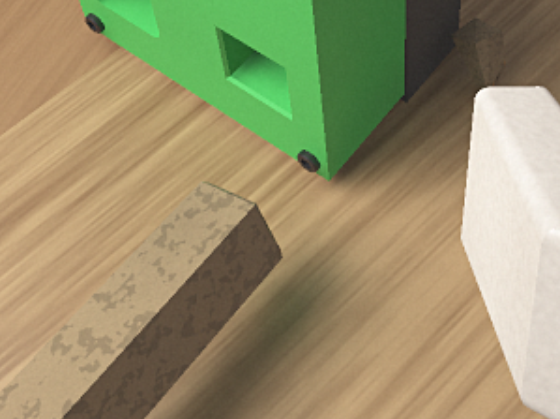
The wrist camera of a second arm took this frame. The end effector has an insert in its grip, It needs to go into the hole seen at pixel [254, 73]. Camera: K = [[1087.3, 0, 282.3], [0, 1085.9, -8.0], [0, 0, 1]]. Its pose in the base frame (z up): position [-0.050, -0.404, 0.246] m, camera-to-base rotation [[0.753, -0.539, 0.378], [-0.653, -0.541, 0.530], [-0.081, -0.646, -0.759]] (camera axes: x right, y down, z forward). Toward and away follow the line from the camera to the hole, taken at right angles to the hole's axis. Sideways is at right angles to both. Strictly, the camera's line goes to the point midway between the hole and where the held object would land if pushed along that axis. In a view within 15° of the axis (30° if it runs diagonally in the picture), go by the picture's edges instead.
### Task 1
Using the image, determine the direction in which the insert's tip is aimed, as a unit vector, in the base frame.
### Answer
[0.98, 0.18, -0.02]
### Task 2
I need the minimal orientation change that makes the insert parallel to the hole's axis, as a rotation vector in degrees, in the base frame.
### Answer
[0, -1, 0]
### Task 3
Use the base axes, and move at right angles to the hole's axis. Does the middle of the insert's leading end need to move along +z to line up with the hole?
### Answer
Yes
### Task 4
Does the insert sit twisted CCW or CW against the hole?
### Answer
It sits twisted 21° CCW.
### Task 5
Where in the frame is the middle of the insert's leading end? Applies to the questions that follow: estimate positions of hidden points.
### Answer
(244, 215)
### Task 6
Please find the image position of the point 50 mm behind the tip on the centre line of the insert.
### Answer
(85, 391)
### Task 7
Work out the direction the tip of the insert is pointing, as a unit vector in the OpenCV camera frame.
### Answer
[0.63, -0.61, 0.48]
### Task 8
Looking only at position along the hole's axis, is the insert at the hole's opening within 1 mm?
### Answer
No
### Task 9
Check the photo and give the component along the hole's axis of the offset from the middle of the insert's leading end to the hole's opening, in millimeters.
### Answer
29.3 mm
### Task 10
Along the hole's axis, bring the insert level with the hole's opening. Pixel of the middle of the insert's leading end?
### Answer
(324, 126)
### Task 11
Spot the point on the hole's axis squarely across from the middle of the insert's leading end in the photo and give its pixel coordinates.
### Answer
(172, 157)
